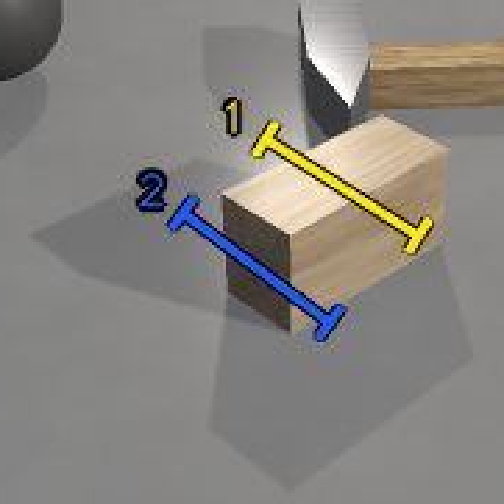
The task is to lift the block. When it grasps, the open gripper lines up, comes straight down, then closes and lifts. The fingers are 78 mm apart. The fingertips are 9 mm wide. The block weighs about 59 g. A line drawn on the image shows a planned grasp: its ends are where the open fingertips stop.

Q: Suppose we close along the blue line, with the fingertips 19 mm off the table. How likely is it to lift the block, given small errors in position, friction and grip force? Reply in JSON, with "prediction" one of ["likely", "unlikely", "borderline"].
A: {"prediction": "likely"}
